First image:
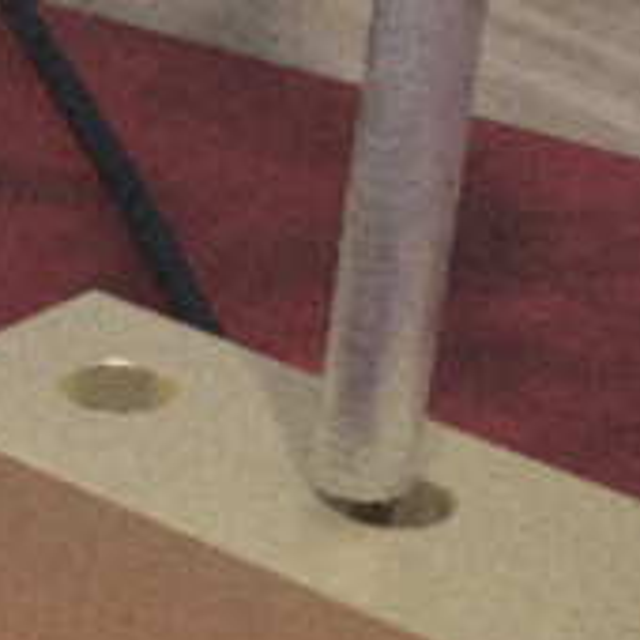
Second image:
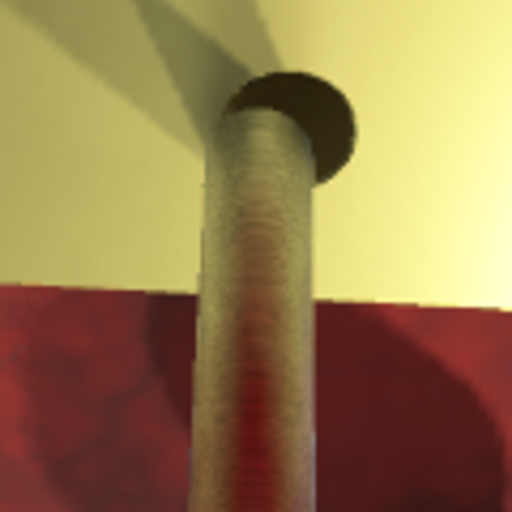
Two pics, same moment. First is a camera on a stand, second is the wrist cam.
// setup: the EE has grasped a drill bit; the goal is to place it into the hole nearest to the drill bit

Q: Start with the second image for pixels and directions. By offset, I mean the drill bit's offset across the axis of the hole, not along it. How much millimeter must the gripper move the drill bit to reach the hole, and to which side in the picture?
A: 1.8 mm to the right

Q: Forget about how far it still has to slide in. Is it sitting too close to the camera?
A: No
